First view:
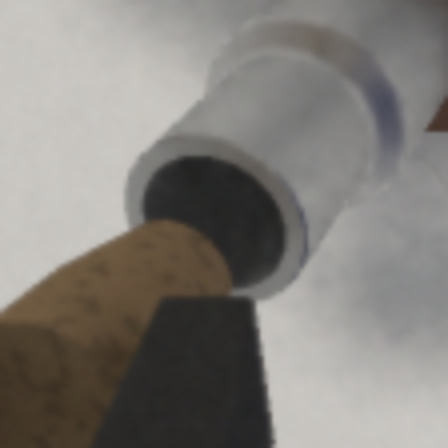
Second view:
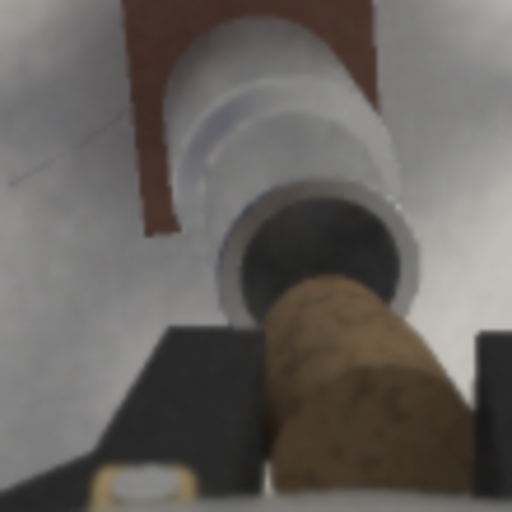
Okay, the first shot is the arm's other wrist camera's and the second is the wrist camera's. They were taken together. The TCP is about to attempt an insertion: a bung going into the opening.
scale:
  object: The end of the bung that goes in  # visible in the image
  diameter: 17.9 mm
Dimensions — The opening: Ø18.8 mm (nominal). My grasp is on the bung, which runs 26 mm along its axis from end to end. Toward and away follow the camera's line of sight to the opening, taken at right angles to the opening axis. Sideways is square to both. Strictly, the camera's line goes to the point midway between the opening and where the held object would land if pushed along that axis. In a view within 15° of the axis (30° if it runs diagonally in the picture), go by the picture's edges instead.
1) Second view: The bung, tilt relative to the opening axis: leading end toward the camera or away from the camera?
toward

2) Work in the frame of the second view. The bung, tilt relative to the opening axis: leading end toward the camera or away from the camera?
toward

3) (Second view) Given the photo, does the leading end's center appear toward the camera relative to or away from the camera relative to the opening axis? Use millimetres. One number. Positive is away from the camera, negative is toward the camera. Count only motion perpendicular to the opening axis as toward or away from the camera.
0.7

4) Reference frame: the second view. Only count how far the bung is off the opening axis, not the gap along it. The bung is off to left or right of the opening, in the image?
Left

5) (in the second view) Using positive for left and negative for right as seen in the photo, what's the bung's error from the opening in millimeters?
+1.9 mm
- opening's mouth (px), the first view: (214, 224)
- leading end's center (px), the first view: (175, 273)
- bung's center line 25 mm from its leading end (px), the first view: (51, 401)
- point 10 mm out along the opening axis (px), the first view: (179, 264)
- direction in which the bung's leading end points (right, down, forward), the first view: [0.22, -0.49, 0.84]
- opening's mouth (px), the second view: (321, 274)
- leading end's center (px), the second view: (324, 336)
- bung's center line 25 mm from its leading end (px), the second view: (375, 458)
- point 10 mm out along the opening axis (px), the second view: (333, 308)
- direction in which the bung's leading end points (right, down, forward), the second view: [-0.25, -0.23, 0.94]
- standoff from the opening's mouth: 14.0 mm
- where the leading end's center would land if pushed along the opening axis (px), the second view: (307, 285)
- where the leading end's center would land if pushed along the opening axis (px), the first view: (224, 216)

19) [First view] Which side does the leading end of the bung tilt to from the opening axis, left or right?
right
